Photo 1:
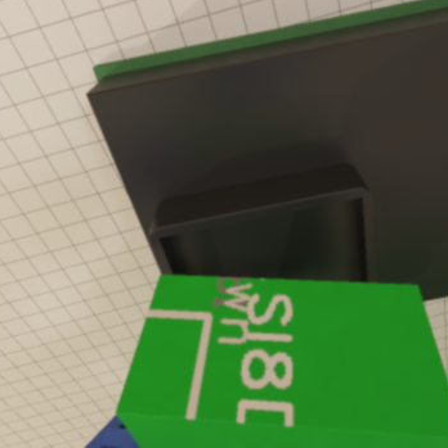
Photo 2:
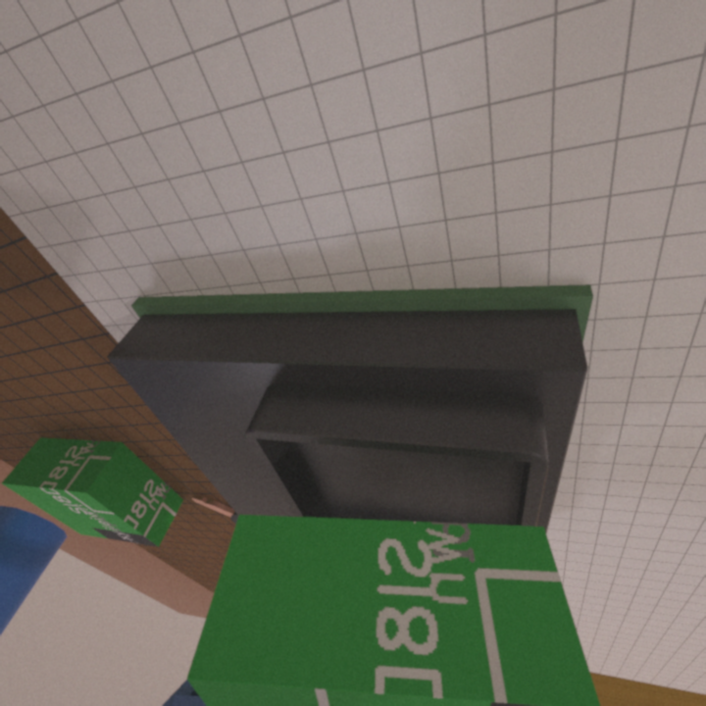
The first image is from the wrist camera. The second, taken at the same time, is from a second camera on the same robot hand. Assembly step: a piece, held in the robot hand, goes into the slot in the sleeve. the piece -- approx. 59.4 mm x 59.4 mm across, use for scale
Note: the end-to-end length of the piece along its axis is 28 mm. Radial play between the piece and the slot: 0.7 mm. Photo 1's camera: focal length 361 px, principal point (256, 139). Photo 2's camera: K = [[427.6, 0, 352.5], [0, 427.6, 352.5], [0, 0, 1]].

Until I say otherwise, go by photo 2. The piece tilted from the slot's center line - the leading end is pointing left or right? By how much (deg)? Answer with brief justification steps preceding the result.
Leading end at (386, 593)
20 mm back along its center line: (385, 697)
If it were straight, that would be at (369, 698)
The difference has a component of 15.4 px right
At about 5.08 px/mm, that's 15.4 / 5.08 = 3.0 mm
Its tail end leans asin(3.0 / 20) = 9° that way, so its leading end points left
Answer: Left, 9°
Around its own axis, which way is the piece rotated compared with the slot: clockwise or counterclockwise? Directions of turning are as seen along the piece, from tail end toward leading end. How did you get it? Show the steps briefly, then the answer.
Across its leading end, its midline runs from (263, 586) to (515, 600)
Matched to the slot, that would run from (267, 594) to (517, 591)
So it's rolled about 8° clockwise
Answer: Clockwise
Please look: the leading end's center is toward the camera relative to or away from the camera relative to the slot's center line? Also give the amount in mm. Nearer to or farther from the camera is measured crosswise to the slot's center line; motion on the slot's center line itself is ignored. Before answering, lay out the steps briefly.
Photo 2: leading end at (386, 593), slot at (397, 513)
Photo 1: leading end at (284, 341), slot at (276, 289)
Let g be the gap along the axis, d the offset away from photo 2's camera, and s the offset to the right in photo 2
s ≈ 0.4 mm
In photo 2 it looks 17.9 mm out along the axis: 0.91 g + 0.41 d = 17.9
In photo 1 it looks 13.5 mm out along the axis: 0.76 g - 0.64 d - 0.1 s = 13.5
Solving: g = 19.0 mm, d = 1.4 mm
Answer: Away, 1.4 mm
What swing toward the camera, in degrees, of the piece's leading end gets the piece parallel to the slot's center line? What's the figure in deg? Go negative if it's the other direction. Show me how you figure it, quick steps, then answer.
If it were straight, the piece would be seen about 75° from end-on
It's seen about 65° from end-on
Its tail end leans 75 - 65 = 10° toward the camera, so its leading end points away from the camera
Answer: 10
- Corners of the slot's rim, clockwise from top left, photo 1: (158, 238), (362, 197), (370, 330), (207, 362)
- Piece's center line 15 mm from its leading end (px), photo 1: (284, 404)
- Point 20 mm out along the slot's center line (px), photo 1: (286, 347)
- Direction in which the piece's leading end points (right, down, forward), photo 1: [0.07, -0.59, 0.81]
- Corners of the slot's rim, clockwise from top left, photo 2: (255, 438), (531, 462), (513, 574), (319, 543)
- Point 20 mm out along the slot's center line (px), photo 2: (384, 595)
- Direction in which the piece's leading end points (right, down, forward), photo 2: [0.07, -0.59, 0.81]
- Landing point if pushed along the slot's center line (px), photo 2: (398, 516)
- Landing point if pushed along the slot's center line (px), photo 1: (275, 286)
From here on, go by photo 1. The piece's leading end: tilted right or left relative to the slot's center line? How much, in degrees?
Right, 10°
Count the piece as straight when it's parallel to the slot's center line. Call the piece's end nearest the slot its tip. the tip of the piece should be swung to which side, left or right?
left
